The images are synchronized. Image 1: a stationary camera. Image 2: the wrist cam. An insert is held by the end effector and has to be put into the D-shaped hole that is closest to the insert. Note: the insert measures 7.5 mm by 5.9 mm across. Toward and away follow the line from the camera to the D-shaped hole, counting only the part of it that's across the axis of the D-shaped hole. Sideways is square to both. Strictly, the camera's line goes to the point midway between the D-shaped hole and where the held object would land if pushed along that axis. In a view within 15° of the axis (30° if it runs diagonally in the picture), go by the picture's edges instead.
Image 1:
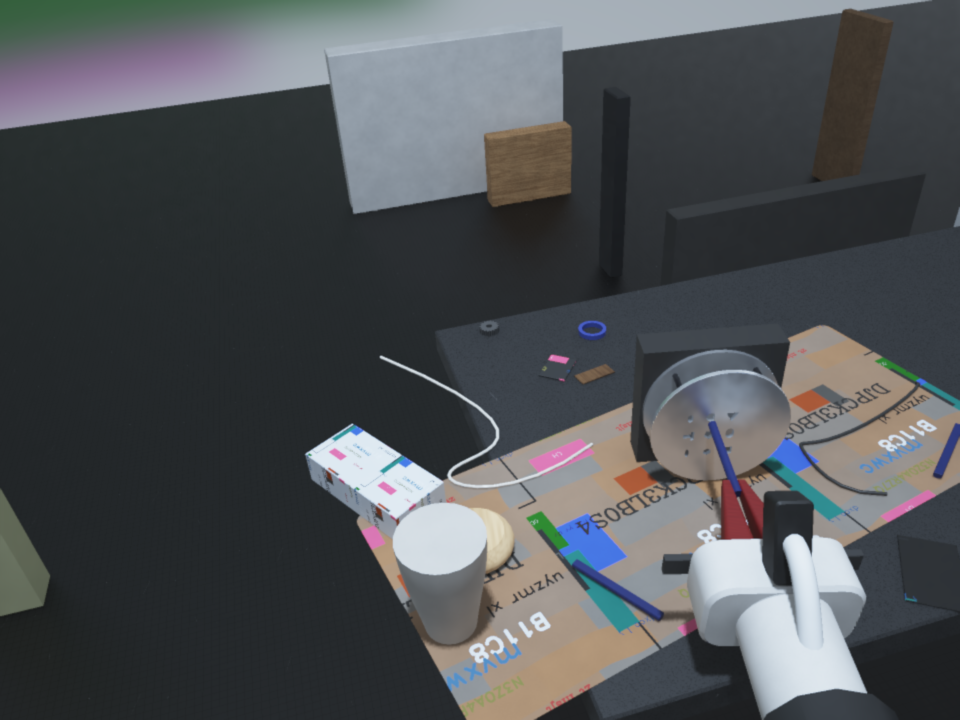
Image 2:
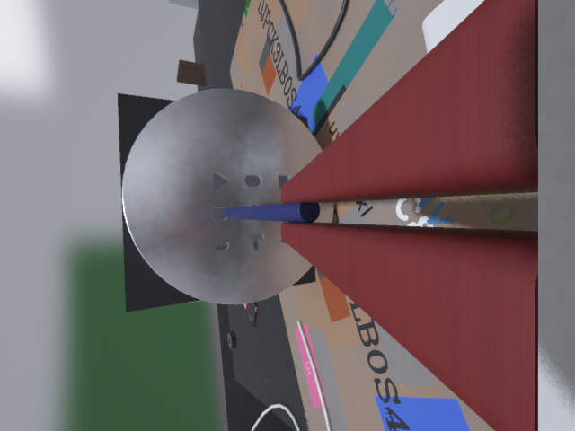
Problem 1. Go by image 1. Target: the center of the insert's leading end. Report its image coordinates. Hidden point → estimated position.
(712, 423)

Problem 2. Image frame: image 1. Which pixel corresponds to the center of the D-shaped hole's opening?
(711, 417)

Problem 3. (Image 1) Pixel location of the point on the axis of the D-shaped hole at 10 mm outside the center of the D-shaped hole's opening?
(715, 425)

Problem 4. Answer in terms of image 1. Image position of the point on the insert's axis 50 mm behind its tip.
(727, 466)

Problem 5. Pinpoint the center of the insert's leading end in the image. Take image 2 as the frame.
(231, 211)

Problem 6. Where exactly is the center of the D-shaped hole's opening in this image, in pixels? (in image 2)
(220, 212)

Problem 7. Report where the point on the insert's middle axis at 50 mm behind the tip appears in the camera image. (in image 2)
(268, 210)

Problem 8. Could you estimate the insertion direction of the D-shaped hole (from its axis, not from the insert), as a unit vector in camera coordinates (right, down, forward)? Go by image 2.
[-0.45, 0.04, 0.89]

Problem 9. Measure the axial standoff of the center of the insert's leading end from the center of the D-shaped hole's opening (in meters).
0.0031 m

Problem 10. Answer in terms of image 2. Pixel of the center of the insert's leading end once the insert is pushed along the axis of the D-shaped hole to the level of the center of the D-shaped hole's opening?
(229, 212)

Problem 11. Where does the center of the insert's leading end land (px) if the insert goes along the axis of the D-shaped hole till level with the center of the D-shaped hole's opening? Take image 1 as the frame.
(711, 421)

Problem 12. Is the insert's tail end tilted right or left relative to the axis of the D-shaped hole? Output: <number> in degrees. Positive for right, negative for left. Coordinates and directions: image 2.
+1

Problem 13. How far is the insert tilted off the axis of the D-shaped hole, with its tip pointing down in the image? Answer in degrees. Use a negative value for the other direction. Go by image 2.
-2
